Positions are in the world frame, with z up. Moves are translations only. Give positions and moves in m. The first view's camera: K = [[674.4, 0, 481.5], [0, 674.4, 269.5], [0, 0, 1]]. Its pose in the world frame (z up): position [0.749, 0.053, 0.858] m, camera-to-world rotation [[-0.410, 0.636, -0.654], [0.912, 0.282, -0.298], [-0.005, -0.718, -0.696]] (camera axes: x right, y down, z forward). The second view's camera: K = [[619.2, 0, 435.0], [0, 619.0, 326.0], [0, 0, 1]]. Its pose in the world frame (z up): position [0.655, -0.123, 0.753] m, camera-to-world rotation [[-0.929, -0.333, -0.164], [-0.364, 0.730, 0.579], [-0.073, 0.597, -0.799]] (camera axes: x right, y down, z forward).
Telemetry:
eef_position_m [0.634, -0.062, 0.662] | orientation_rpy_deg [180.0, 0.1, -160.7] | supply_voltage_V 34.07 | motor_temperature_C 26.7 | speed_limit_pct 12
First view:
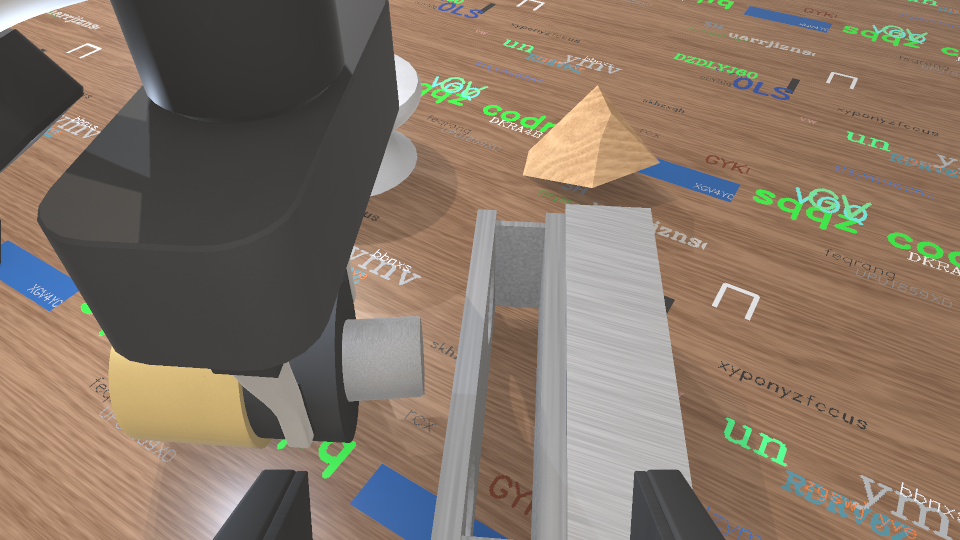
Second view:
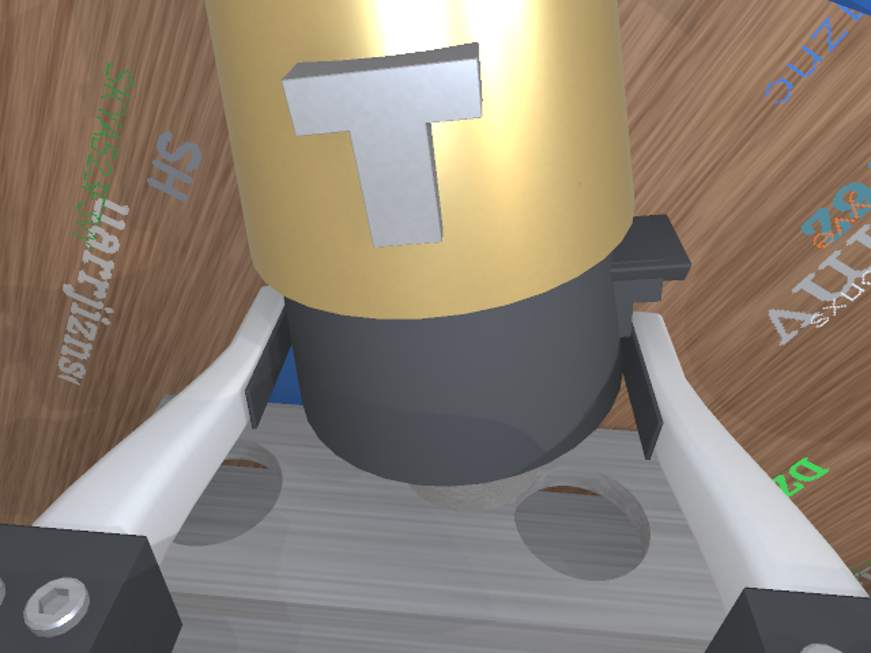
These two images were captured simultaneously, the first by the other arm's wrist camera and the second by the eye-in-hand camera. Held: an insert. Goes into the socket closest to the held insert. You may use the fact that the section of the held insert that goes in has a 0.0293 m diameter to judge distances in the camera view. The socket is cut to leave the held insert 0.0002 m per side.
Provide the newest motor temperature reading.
26.7 C
